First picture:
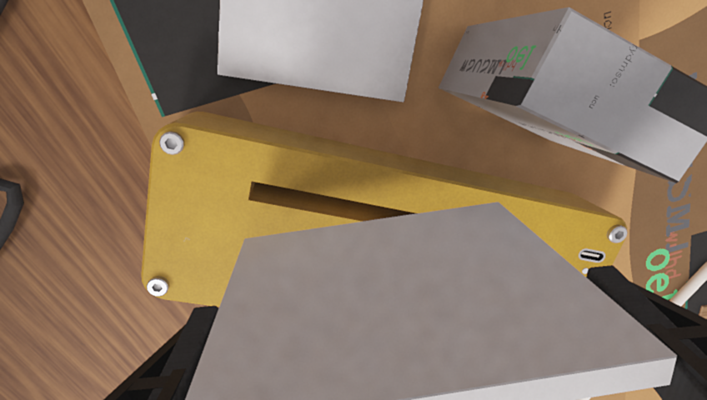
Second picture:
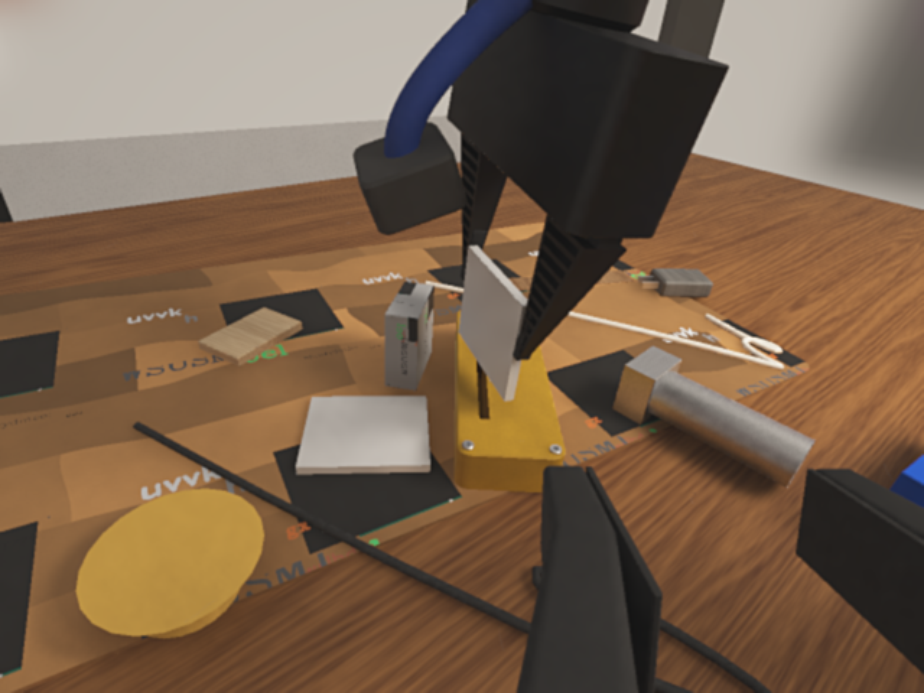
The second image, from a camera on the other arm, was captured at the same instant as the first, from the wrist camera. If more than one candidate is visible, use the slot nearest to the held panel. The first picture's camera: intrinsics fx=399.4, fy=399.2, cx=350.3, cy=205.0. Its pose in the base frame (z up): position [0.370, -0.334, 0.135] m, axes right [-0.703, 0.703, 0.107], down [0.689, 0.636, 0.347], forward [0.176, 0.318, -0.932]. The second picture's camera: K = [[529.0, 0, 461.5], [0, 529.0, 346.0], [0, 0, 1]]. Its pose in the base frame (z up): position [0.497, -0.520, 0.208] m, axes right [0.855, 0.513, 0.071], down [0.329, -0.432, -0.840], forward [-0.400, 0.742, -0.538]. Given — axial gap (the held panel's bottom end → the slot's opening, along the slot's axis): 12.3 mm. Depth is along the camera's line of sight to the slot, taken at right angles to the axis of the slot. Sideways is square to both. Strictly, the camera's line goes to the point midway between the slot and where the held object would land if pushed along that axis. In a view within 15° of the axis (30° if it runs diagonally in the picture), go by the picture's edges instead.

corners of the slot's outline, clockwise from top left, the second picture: [475, 348], [484, 349], [490, 419], [479, 418]
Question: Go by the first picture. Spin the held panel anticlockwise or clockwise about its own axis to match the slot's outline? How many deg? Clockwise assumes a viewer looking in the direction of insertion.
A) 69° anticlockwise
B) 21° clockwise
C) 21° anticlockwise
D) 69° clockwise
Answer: B
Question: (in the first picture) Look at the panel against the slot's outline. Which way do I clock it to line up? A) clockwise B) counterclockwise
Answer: A
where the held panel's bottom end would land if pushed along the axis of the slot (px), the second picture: [481, 380]
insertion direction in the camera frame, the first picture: [-0.11, -0.35, 0.93]
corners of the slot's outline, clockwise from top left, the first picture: [251, 181], [475, 224], [469, 241], [248, 200]
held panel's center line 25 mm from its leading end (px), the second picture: [489, 326]
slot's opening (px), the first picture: [366, 212]
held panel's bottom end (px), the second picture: [483, 363]
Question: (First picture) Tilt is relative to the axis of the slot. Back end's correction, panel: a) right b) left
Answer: a
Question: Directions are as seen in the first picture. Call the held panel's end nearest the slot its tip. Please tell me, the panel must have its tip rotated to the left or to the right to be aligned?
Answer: To the left.
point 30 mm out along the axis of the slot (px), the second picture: [487, 337]
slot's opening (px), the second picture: [482, 380]
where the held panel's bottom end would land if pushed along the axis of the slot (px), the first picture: [366, 212]
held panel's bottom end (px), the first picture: [373, 228]
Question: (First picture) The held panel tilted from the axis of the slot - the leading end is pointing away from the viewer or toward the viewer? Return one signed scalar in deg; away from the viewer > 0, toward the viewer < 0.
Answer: -1
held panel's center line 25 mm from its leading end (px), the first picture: [389, 278]
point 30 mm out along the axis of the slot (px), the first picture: [385, 260]
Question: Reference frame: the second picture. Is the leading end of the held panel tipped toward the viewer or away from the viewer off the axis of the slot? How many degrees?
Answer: 1° away
